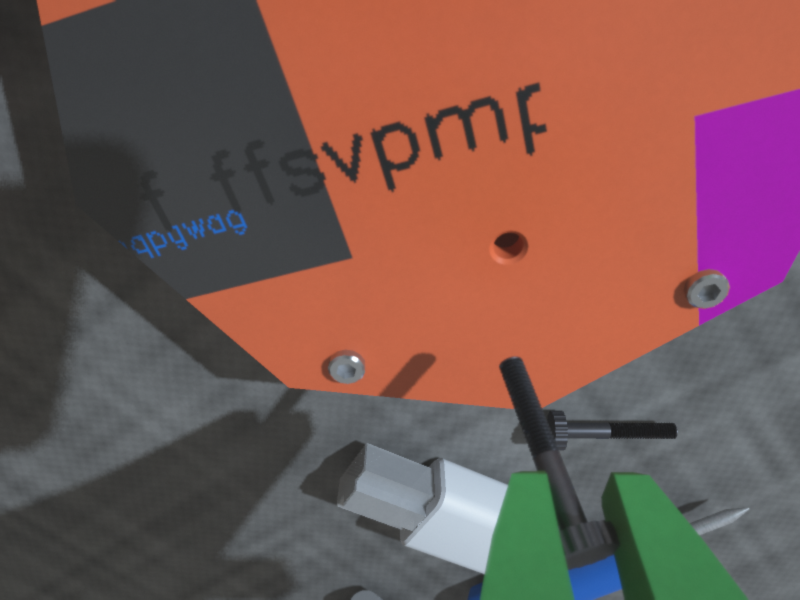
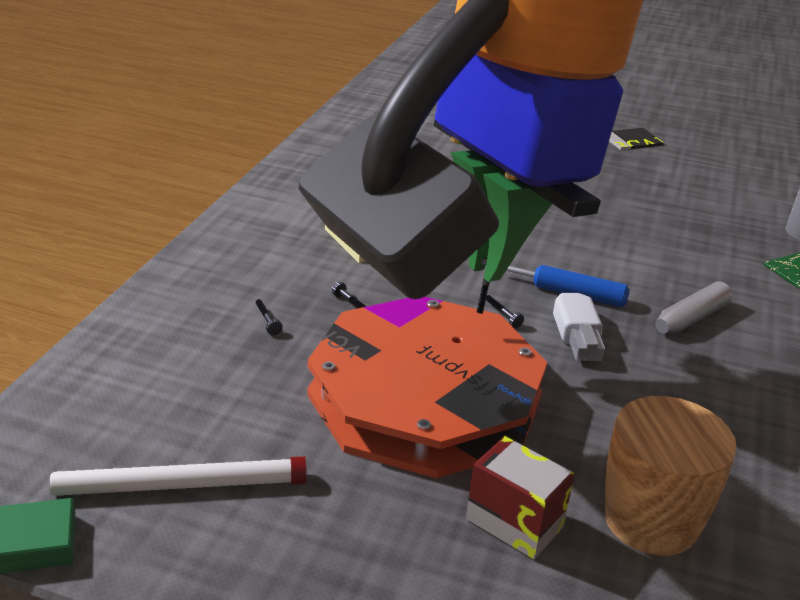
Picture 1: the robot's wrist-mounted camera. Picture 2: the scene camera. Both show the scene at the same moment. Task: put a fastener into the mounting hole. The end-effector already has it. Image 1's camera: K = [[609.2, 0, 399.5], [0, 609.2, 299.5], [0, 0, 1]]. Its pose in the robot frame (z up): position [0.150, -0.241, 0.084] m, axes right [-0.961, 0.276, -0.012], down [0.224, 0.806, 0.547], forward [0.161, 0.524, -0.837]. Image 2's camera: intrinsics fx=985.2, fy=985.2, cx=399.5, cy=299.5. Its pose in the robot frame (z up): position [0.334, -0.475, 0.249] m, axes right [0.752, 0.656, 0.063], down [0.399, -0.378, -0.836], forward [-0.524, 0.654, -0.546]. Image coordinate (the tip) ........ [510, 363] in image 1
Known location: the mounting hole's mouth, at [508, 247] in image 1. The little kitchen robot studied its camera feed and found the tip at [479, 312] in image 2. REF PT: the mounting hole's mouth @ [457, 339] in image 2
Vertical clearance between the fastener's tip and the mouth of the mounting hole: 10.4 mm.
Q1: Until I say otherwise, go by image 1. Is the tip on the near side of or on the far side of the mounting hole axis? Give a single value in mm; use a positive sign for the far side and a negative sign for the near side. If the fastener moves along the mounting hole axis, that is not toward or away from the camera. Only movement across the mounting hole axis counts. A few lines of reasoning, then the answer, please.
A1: Image 1: tip at [510, 363], mounting hole at [508, 247]
Image 2: tip at [479, 312], mounting hole at [457, 339]
Let g be the gap along the axis, d the offset away from image 1's camera, and s the offset to the right in image 1
s ≈ -3.1 mm
In image 1 it looks 13.0 mm out along the axis: 0.5 g + 0.87 d + 0.04 s = 13.0
In image 2 it looks 11.9 mm out along the axis: 0.82 g + 0.48 d + 0.32 s = 11.9
Solving: g = 10.4 mm, d = 9.1 mm
Answer: 9.1
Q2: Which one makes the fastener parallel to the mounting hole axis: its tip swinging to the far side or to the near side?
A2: Far side
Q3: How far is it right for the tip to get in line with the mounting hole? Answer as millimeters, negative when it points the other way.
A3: 3.1
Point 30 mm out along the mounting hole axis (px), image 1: [559, 422]
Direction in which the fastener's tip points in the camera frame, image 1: [-0.20, -0.76, 0.62]
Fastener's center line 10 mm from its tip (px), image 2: [484, 289]
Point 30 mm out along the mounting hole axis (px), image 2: [464, 277]
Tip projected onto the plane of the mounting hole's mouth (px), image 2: [476, 333]
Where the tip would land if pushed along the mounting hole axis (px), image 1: [499, 313]
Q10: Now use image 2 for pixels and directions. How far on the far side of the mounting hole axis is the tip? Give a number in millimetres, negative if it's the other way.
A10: 6.1
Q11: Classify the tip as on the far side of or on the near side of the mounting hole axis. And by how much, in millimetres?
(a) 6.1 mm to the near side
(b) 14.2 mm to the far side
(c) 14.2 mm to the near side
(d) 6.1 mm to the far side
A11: d
